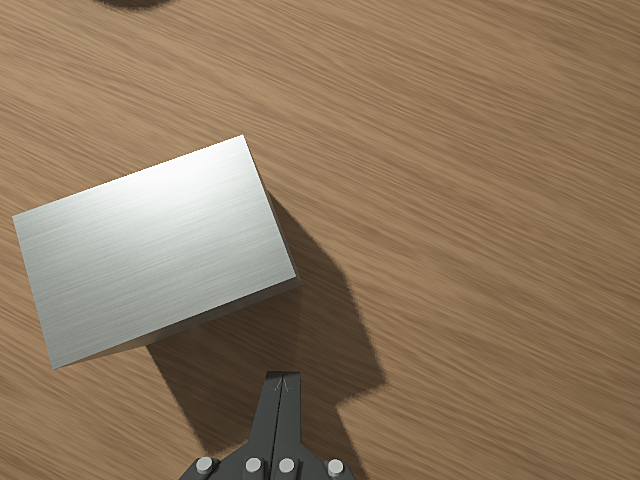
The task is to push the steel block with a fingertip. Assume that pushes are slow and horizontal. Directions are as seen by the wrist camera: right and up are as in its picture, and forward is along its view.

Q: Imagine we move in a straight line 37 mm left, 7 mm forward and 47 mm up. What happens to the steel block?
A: It slides along with almost no turn.
